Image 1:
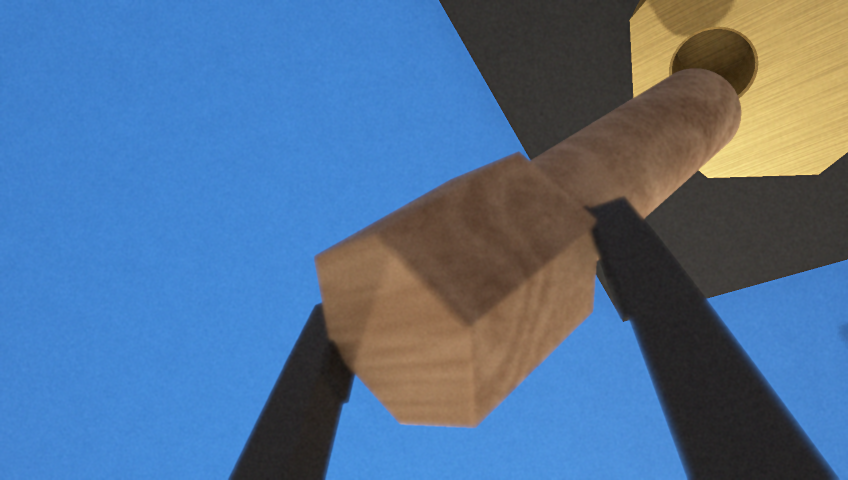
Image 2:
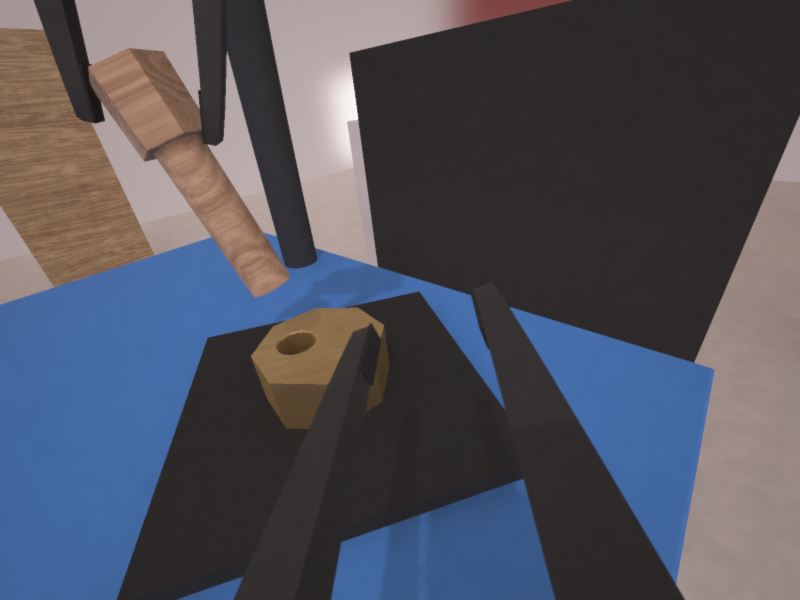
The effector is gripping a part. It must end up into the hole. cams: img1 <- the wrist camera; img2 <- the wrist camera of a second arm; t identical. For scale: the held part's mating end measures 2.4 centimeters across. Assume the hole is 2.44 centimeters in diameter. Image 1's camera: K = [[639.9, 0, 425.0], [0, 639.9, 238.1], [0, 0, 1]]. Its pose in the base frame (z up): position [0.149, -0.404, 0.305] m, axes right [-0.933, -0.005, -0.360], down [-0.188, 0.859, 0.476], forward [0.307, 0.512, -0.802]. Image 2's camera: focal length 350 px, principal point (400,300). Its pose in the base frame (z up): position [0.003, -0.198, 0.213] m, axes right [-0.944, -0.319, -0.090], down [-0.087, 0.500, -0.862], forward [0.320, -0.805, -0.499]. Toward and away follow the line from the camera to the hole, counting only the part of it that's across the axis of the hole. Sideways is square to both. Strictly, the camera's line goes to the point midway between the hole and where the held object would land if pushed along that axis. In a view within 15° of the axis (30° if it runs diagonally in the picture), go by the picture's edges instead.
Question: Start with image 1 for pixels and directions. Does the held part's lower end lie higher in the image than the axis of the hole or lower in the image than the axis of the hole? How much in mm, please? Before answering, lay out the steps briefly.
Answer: Tip at (694,112), hole at (712,68)
Gap along the axis ≈ 41.8 mm
Pushed straight in, it lands at (697,71)
Its miss has a component of 4.3 px down in the image
Scale that way ≈ 3.18 px/mm
Offset = 4.3 / 3.18 = 1.4 mm
Answer: 1.4 mm lower
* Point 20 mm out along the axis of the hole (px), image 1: (712,86)
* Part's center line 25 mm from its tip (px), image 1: (654,142)
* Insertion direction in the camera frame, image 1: [0.36, -0.48, 0.80]
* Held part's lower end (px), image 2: (272,285)
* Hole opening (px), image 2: (296,342)
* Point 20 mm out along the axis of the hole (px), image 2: (288,316)
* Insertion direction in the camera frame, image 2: [0.09, 0.86, 0.50]
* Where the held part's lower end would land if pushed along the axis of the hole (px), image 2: (289,342)

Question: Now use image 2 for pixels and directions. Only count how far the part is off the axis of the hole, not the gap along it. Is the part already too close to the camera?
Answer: No

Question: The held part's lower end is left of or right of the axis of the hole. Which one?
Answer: Left
